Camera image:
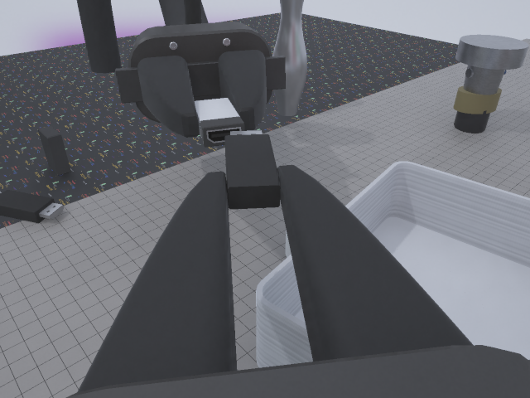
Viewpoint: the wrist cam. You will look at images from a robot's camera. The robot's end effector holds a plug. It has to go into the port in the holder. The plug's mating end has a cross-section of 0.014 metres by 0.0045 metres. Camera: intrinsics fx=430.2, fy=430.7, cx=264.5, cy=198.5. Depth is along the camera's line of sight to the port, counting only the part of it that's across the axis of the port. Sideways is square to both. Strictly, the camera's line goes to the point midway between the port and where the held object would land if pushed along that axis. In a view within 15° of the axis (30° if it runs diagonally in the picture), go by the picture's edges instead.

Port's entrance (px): (224, 135)
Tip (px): (245, 135)
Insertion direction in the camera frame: [-0.24, -0.45, 0.86]
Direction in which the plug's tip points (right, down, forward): [-0.10, -0.57, 0.81]
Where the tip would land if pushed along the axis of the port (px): (245, 134)

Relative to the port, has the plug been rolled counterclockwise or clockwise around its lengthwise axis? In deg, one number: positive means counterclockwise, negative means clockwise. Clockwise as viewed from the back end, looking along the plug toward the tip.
-2.0

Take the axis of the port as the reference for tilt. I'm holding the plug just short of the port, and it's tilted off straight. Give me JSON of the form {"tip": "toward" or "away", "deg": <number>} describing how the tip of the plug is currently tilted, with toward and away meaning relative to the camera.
{"tip": "toward", "deg": 3.3}

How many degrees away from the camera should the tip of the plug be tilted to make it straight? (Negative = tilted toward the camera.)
3.3°

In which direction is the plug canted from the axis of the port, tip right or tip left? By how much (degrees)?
Right, 10.4°

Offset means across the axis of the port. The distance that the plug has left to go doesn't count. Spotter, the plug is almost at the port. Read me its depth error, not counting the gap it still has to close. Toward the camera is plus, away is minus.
-4.4 mm

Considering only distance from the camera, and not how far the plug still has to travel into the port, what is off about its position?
It is too far from the camera
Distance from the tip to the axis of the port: 9.5 mm
